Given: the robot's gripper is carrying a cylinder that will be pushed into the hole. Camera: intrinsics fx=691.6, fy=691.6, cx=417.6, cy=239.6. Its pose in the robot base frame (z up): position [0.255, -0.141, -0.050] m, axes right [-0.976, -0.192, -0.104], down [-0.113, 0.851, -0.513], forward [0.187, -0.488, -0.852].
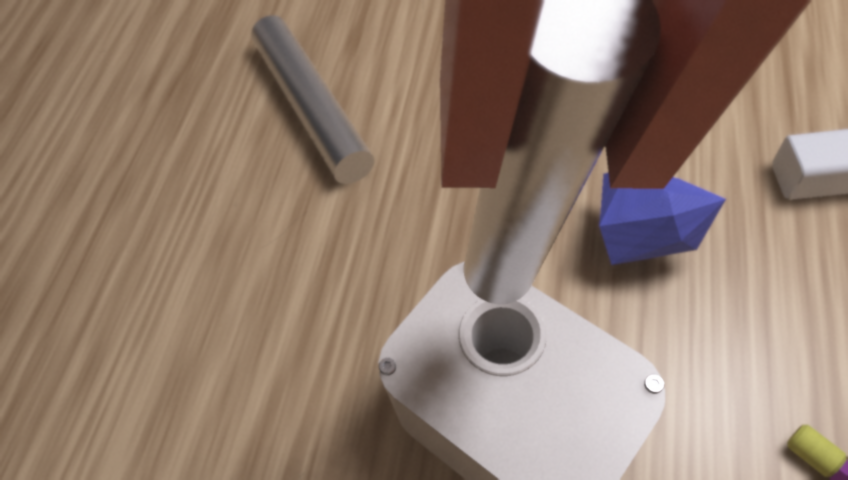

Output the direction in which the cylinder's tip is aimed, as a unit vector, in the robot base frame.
[0.14, -0.14, -0.98]
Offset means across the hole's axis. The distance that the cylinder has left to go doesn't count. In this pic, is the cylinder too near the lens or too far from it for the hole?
Too far
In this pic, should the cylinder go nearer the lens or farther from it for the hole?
Nearer
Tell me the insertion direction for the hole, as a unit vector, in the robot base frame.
[0.00, 0.00, -1.00]
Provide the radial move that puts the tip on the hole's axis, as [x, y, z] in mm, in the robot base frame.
[-1.0, 1.8, 0.0]
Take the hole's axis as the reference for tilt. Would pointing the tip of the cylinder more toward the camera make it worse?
No
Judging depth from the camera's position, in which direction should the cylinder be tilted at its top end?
Away from the camera's position
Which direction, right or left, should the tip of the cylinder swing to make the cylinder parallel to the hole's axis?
Right
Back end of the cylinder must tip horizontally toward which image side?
Left
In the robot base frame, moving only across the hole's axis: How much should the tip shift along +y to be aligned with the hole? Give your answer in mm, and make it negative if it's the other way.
2
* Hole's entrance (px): [502, 332]
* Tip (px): [499, 270]
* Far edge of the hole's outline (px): [502, 304]
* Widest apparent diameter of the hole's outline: 63 px
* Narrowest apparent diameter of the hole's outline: 57 px
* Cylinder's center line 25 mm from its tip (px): [513, 230]
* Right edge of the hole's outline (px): [533, 332]
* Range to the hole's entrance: 19.7 cm
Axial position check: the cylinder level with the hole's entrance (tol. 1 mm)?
No
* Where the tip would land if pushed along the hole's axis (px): [499, 326]
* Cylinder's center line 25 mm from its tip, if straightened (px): [498, 213]
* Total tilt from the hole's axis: 11°
